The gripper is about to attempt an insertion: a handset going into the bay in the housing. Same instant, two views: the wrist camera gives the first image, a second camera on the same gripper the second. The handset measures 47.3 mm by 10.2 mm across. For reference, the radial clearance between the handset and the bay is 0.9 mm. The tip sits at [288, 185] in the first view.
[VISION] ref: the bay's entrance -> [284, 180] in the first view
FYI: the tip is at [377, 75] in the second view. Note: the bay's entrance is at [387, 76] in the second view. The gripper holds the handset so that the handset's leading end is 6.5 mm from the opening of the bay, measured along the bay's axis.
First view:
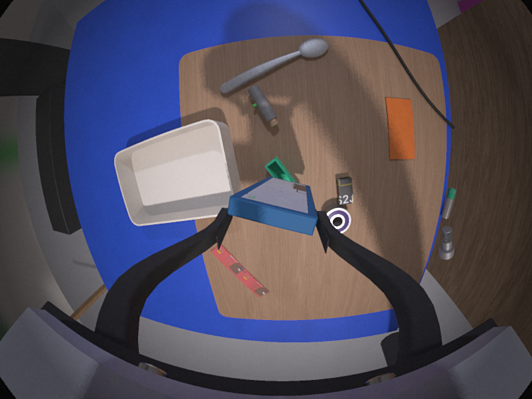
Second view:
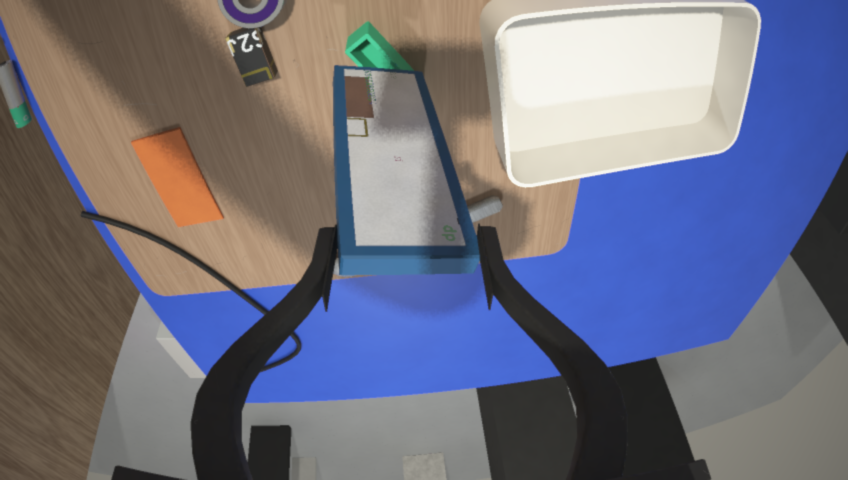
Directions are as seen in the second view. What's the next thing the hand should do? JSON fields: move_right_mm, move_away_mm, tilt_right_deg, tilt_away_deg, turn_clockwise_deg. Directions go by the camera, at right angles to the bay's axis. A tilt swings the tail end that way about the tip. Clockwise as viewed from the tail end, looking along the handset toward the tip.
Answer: {"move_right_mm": 5.5, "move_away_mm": 3.7, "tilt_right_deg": -4, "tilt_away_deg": -6, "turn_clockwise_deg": 42}

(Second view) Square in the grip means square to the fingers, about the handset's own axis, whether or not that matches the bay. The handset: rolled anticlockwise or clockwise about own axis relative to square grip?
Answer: clockwise
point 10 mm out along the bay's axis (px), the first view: [283, 182]
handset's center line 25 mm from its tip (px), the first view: [286, 188]
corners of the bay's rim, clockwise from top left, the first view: [267, 167], [275, 160], [300, 194], [292, 200]
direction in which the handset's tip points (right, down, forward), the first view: [0.18, -0.19, 0.97]
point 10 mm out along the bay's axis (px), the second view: [388, 83]
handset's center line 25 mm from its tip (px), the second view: [381, 99]
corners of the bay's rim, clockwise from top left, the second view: [349, 52], [366, 38], [423, 99], [406, 111]
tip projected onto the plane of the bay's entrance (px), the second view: [377, 70]
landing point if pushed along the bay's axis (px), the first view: [288, 184]

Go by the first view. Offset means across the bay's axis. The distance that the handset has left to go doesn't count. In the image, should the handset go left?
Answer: Yes

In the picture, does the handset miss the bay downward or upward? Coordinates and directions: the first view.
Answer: It misses downward in the picture.
